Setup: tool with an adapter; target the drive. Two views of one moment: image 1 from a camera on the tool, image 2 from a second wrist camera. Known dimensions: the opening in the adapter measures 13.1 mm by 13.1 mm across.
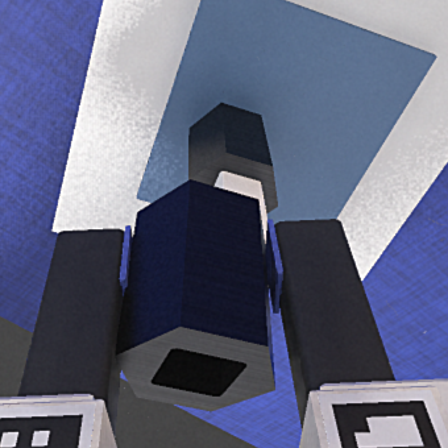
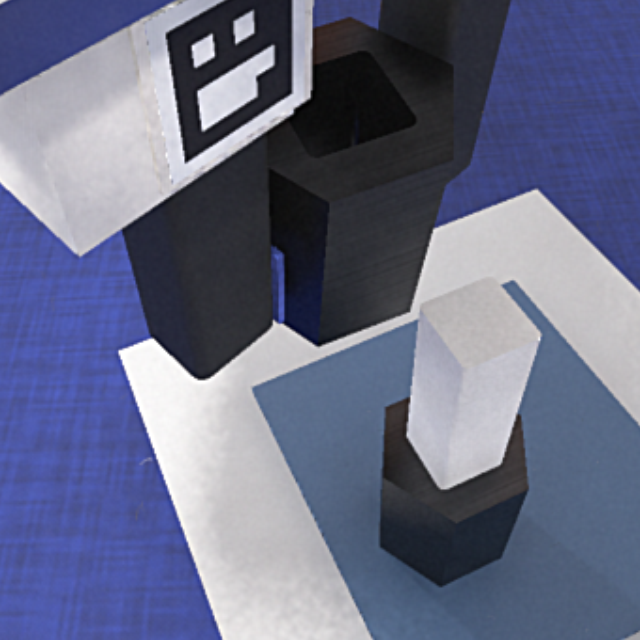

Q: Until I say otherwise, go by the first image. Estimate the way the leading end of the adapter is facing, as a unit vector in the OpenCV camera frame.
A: [0.04, -0.72, 0.70]
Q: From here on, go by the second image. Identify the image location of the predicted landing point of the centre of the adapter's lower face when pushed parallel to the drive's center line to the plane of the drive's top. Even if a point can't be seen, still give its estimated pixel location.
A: (327, 281)
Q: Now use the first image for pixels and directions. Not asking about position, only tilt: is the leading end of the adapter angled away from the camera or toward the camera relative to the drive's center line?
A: toward
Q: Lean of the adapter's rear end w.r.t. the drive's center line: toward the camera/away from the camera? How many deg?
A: away, 8°
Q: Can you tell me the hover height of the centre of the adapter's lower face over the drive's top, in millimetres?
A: 4.5 mm
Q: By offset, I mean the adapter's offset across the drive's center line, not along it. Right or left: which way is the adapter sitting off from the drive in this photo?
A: left
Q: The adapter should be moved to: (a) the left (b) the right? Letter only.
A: b
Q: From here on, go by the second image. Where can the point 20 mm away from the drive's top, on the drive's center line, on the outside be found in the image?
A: (498, 224)
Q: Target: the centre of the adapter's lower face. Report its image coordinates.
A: (327, 262)
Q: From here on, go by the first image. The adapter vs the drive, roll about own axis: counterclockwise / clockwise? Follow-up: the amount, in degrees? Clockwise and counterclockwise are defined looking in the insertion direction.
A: clockwise, 1°
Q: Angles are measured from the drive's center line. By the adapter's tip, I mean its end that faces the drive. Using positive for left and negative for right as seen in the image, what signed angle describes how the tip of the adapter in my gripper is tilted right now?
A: -3°
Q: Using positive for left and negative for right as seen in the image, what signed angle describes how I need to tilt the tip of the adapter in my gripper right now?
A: 3°
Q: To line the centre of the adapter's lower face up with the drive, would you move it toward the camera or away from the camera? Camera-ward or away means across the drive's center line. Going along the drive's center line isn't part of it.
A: away
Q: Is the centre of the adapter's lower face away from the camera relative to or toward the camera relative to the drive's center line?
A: toward
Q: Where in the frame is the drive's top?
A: (243, 284)
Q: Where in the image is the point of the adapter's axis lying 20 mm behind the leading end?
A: (200, 308)
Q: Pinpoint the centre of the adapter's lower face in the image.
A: (203, 228)
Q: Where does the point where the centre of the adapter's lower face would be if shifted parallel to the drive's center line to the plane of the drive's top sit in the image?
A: (202, 215)
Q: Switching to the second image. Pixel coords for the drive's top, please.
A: (479, 320)
